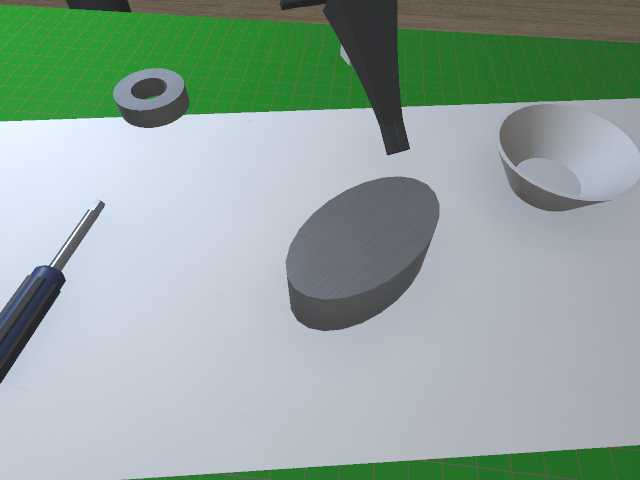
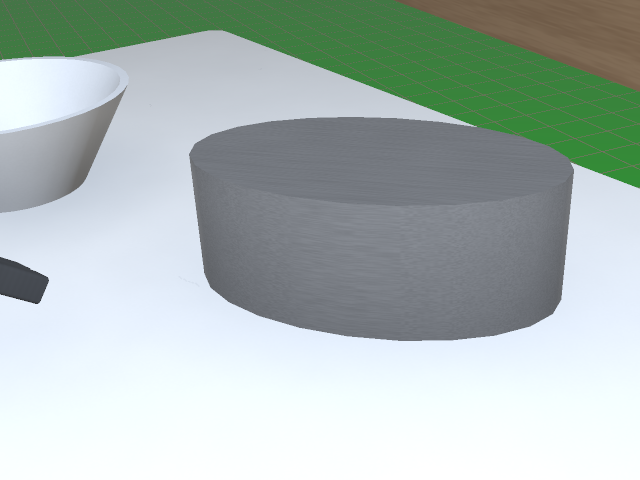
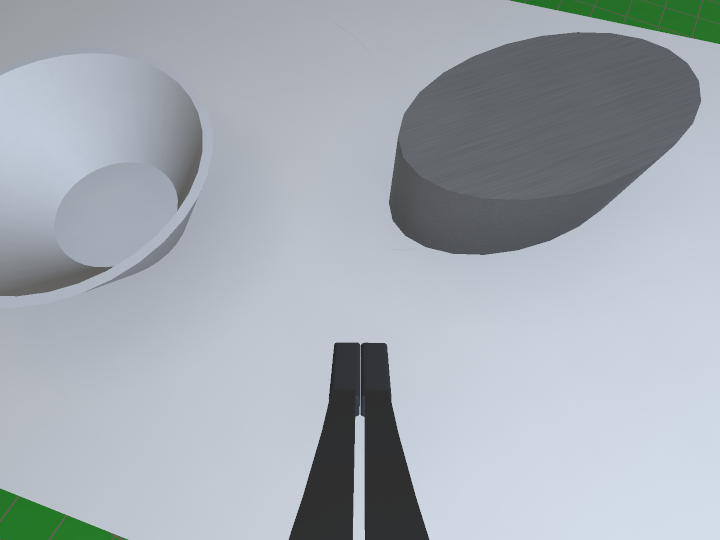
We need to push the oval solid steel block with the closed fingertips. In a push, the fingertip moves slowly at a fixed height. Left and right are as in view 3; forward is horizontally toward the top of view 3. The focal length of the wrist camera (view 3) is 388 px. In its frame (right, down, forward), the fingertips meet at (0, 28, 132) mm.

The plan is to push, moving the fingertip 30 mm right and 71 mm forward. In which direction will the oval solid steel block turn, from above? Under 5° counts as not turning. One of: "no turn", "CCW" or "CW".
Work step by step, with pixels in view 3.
The push goes from (360, 351) to (433, 177).
In view 3, it goes mostly up.
The center of mass is at (529, 147). Projected to the push's height, it's at (523, 157).
The push's line passes left of the center of mass.
Pushing up, left of the center of mass, turns it clockwise.
Answer: CW

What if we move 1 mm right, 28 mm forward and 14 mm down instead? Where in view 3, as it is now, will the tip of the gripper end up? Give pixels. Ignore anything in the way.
(362, 286)

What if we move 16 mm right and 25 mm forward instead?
(403, 283)

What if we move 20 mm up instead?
(360, 339)

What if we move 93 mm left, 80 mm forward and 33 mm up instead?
(85, 93)
